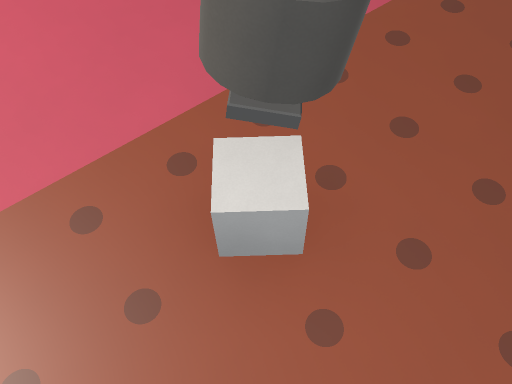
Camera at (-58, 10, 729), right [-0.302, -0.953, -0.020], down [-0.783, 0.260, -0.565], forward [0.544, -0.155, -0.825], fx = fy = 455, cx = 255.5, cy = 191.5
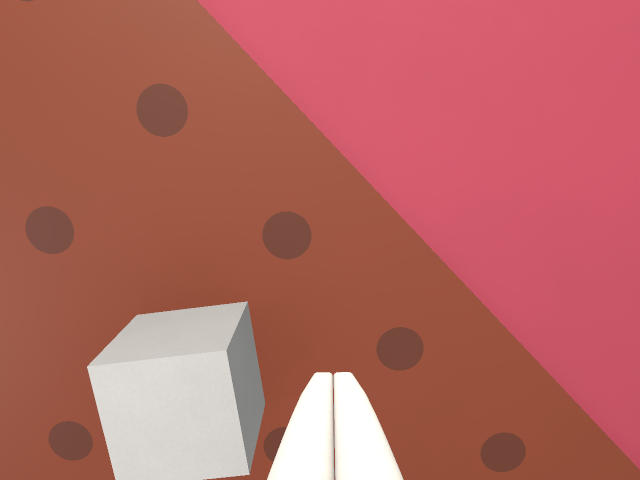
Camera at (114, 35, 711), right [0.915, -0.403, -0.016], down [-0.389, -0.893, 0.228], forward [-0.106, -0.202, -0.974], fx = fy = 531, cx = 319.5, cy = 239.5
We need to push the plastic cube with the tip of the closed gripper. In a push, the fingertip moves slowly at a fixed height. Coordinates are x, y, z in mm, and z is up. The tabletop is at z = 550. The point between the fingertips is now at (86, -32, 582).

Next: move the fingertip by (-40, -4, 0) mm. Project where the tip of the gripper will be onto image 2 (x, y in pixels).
(207, 457)

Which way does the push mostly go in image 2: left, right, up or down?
left

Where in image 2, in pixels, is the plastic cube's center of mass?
(188, 387)

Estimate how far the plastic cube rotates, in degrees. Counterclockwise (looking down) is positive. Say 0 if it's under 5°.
-33

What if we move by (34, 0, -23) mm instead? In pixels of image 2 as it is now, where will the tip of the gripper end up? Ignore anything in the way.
(436, 314)

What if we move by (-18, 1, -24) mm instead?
(279, 372)
